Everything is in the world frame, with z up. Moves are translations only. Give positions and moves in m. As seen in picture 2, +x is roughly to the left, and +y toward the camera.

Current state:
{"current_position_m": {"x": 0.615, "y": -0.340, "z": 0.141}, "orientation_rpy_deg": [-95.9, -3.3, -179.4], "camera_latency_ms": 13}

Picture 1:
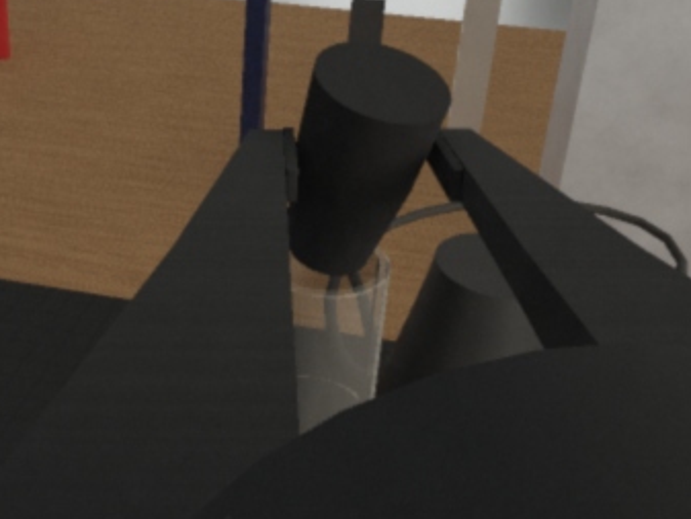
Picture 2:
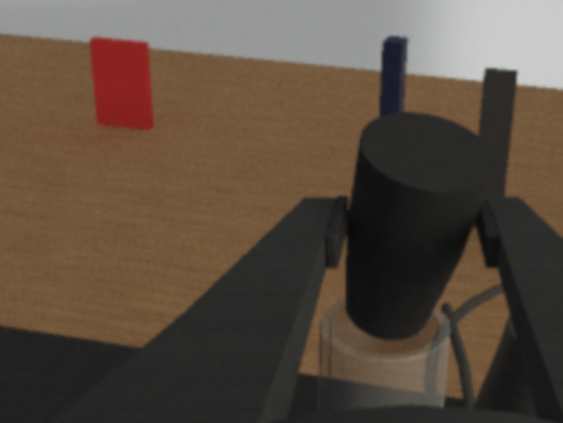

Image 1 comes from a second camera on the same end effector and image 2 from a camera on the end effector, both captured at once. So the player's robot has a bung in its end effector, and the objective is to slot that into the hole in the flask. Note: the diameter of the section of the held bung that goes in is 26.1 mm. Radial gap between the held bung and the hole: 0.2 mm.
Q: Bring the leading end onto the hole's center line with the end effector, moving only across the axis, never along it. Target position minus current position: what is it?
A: {"x": 0.000, "y": -0.004, "z": 0.000}
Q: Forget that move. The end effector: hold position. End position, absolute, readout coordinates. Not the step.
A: {"x": 0.615, "y": -0.340, "z": 0.141}
